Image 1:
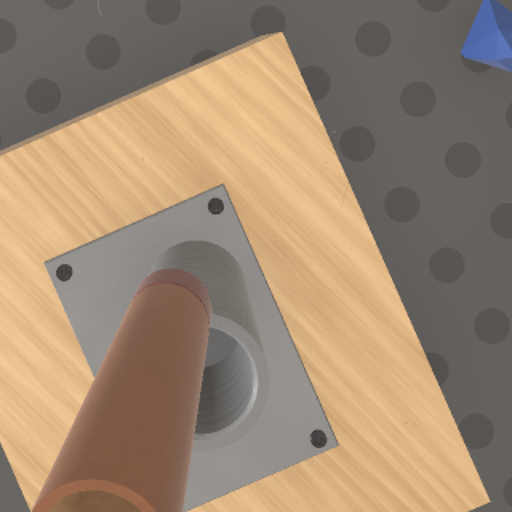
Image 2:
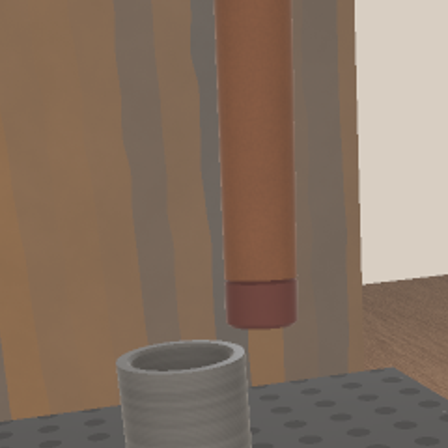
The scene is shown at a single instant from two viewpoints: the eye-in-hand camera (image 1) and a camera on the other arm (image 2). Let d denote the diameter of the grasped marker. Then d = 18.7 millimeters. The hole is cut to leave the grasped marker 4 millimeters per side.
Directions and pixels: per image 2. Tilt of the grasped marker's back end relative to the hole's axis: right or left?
Right

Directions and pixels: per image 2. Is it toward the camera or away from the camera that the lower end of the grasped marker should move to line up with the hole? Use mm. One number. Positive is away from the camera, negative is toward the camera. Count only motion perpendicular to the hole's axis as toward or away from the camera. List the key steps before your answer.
Image 2: leading end at (262, 324), hole at (180, 355)
Image 1: leading end at (172, 306), hole at (200, 382)
Let g be the gap along the axis, d the offset away from image 2's camera, and s the offset to the right in image 2
s ≈ 22.0 mm
In image 2 it looks 6.1 mm out along the axis: 0.97 g + 0.25 d - 0.01 s = 6.1
In image 1 it looks -5.8 mm across the axis (right is positive): -0.92 d - 0.38 s = -5.8
Solving: g = 7.2 mm, d = -2.8 mm
Answer: 2.8
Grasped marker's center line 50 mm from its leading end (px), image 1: (140, 411)
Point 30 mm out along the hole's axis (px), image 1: (202, 449)
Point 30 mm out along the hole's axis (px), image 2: (169, 242)
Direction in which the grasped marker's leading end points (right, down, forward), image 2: [0.04, 0.97, 0.23]
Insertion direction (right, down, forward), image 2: [0.08, 0.95, 0.31]
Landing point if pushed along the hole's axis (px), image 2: (263, 352)
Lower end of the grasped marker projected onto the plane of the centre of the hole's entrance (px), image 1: (173, 295)

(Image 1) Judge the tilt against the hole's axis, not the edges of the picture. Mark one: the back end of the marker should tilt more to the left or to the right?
right

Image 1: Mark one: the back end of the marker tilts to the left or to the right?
left
